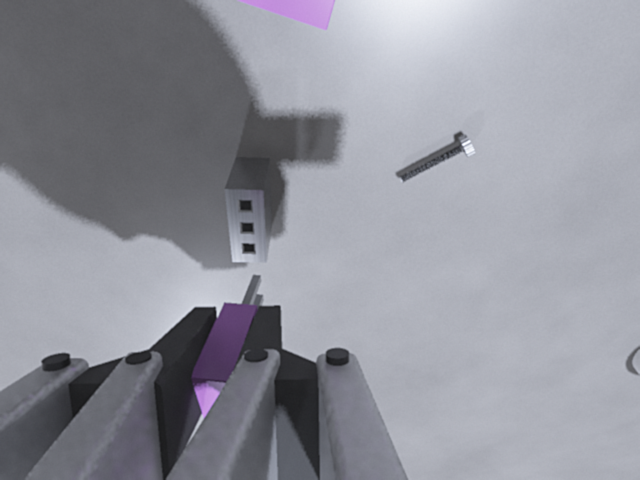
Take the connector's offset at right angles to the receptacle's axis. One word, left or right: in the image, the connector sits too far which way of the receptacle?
right
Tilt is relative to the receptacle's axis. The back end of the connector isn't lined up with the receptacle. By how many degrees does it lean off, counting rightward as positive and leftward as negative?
-8°
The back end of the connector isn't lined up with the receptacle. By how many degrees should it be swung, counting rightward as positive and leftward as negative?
+8°
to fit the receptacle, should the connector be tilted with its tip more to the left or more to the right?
left
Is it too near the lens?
No
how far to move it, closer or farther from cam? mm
closer, 17.0 mm
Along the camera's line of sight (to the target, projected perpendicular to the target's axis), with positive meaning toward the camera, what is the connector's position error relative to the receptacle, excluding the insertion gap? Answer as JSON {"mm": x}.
{"mm": -17.0}
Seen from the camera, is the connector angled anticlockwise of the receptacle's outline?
Yes
